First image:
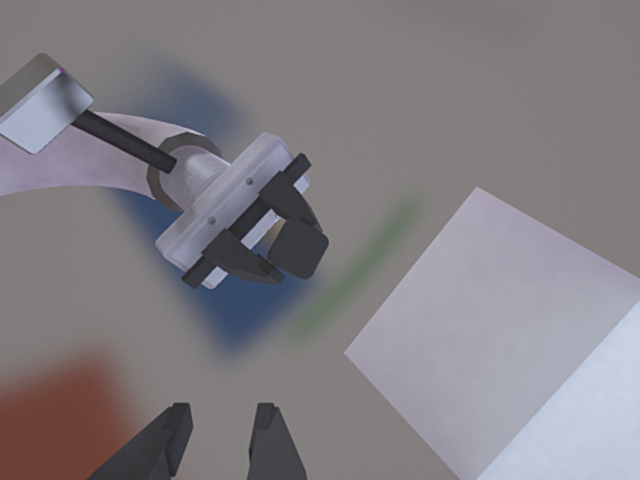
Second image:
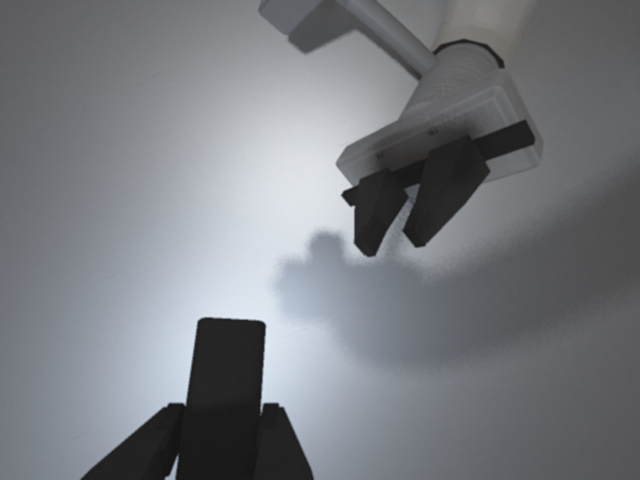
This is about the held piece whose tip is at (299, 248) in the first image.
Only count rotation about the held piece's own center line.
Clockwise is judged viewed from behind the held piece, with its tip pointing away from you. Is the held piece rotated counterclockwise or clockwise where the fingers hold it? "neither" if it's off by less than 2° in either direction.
clockwise
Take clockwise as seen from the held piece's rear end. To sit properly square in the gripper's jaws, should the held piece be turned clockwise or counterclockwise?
counterclockwise
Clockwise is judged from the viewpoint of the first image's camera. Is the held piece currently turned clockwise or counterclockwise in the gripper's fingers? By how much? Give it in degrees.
13.2° counterclockwise
